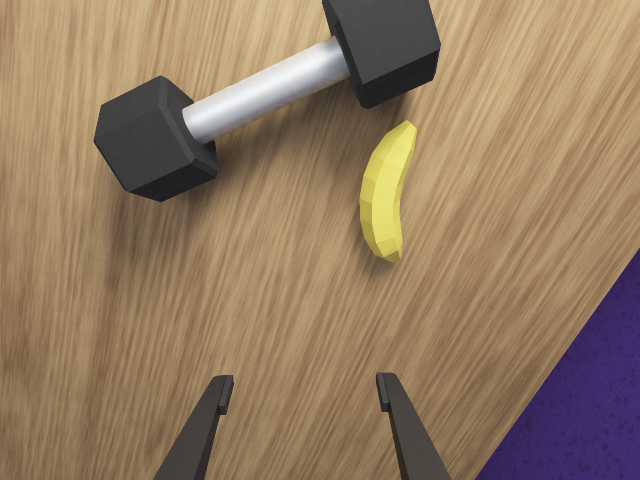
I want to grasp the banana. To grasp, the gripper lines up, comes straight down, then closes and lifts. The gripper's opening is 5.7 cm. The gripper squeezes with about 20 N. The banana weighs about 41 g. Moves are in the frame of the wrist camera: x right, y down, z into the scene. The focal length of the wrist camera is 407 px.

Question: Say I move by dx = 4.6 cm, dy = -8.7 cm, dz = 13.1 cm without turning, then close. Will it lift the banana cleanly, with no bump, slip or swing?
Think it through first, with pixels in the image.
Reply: Open fingertips: (336, 196) and (414, 196)
Their height above the table: 0.8 cm
Way in: clear.
The fingers overlap it by 1.7 cm from their tips.
Width at the pads: 2.8 cm
Once gripped, the pads press on it head-on.
Weight: about 41 g
Center of mass: (385, 198), 0.4 cm horizontally from the middle of where it's gripped
The pads can hold that.
Answer: Yes
